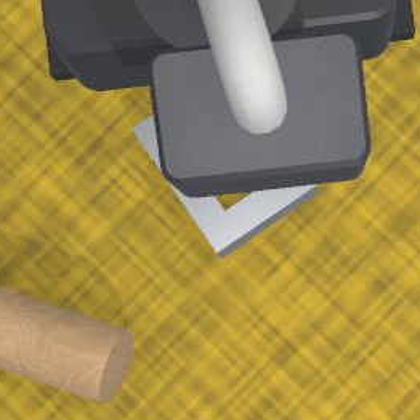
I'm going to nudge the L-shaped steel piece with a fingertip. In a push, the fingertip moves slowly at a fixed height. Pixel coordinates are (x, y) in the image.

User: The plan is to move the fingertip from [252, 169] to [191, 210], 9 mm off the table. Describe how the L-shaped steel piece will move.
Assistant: It slides along with almost no turn.
